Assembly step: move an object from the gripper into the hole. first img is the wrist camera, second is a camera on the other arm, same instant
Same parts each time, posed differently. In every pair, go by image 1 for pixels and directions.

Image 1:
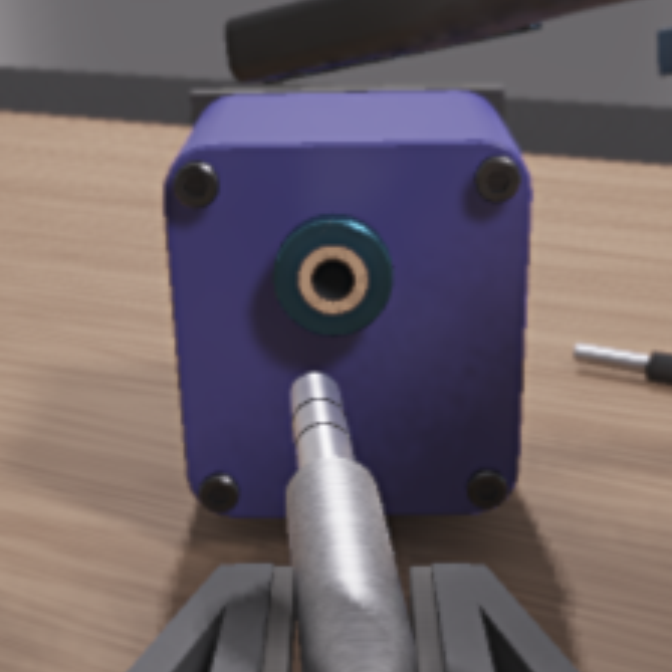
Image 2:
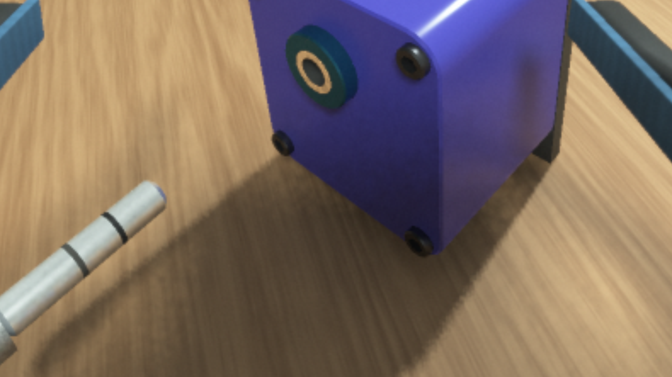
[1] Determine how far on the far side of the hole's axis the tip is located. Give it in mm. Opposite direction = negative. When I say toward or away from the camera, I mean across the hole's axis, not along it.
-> 3.9
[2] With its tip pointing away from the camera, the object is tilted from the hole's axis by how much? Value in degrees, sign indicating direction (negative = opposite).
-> 0
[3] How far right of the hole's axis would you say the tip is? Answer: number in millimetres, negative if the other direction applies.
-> -1.6

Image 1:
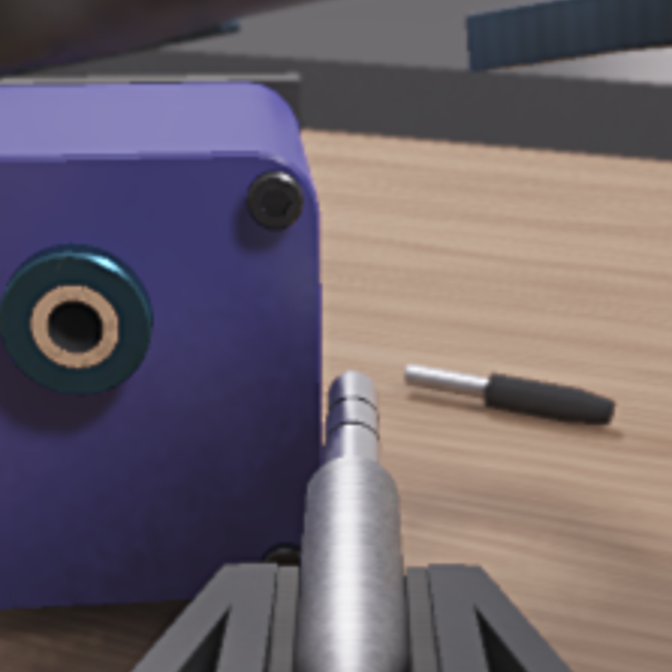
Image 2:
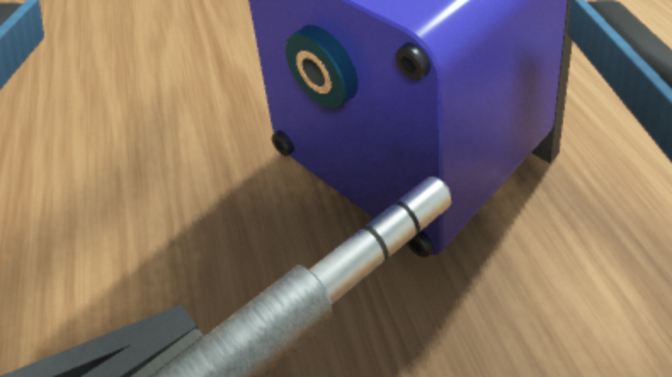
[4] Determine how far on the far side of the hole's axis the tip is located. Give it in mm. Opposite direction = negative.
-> 8.3
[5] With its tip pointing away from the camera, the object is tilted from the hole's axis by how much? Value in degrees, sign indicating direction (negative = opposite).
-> 1
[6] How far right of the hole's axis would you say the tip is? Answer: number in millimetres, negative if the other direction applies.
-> 33.7

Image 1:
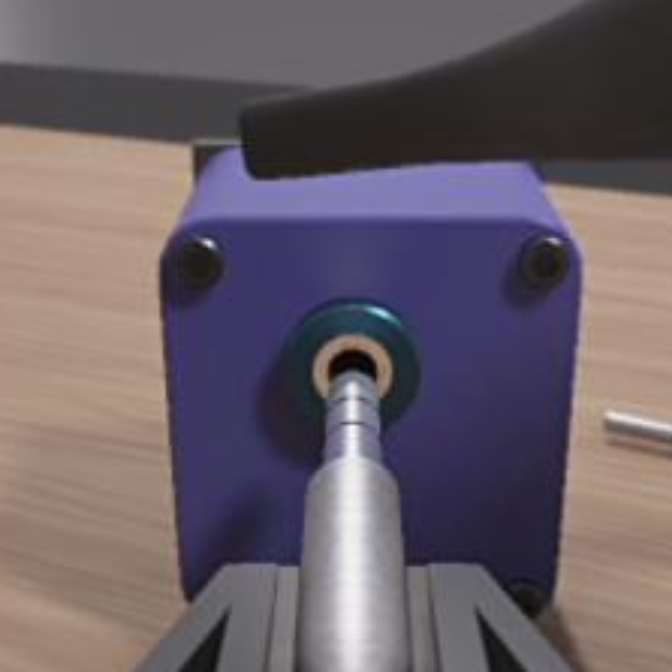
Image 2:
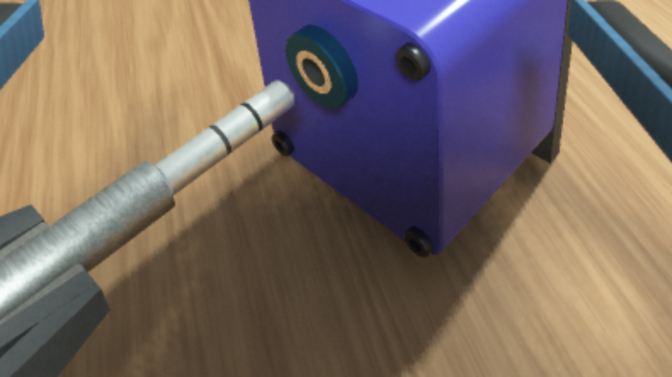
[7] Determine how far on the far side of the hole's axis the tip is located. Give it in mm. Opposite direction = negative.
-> 0.0
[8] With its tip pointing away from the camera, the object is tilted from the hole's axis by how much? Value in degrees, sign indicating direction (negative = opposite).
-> 0
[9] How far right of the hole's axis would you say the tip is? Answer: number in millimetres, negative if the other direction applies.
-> 0.0

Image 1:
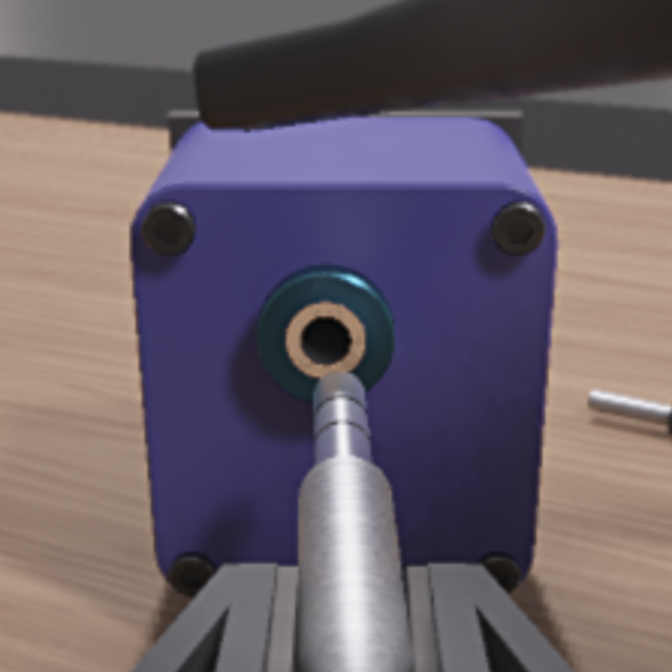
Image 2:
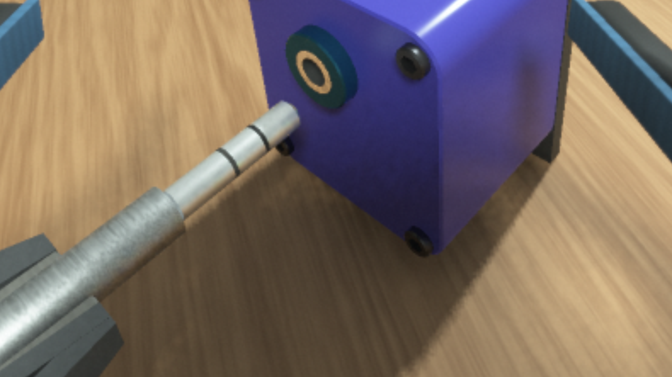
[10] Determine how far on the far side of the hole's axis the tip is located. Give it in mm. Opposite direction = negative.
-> 3.8
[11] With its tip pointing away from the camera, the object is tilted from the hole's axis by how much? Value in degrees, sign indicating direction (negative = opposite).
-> 0
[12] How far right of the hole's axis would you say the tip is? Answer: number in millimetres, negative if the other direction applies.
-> 2.0
